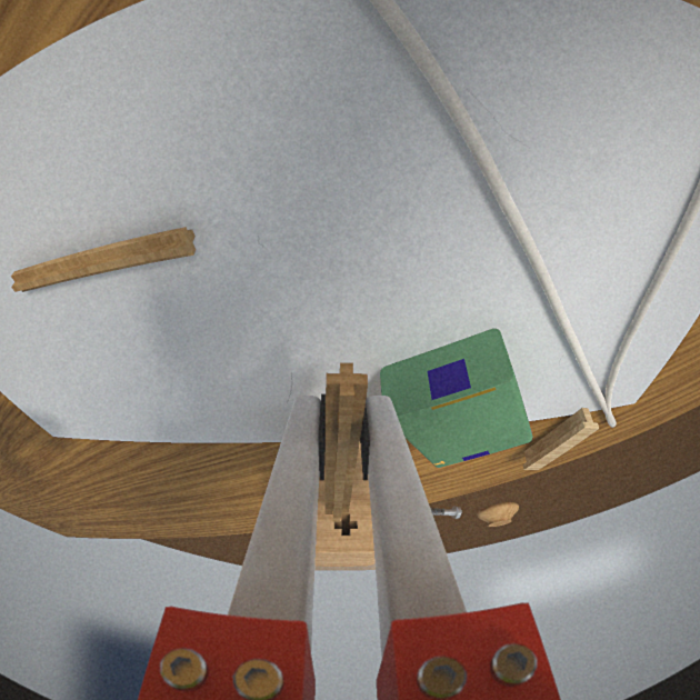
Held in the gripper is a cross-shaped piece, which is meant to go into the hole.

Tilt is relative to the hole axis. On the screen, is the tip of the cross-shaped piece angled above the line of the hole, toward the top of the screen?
No
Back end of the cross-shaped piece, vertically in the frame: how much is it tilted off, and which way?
4°, up
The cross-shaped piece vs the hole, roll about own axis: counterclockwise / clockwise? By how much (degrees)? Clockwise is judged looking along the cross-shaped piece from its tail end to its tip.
0°
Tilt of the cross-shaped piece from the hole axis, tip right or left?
left
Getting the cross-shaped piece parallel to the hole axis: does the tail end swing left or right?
left
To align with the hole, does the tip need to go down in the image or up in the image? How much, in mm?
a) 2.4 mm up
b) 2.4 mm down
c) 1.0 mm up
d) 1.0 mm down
b
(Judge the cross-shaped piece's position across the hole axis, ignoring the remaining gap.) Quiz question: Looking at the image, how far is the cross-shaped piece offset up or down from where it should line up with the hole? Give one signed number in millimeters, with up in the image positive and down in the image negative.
+2.4 mm
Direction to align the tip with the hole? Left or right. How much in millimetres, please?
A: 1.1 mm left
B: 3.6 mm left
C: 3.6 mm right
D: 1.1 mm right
C
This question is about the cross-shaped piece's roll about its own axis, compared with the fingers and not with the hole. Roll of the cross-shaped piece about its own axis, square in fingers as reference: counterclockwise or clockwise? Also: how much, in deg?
0°
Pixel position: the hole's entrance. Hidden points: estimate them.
(346, 524)
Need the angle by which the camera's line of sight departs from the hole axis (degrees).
13°
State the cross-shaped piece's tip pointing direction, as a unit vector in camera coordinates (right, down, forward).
[-0.03, 0.71, 0.71]
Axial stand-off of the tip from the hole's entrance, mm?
Can't tell exactly from nearly end-on: probably 0 to 17 mm. A look from the side would settle it.
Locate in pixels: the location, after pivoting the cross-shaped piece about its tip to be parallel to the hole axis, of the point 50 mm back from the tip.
(336, 459)
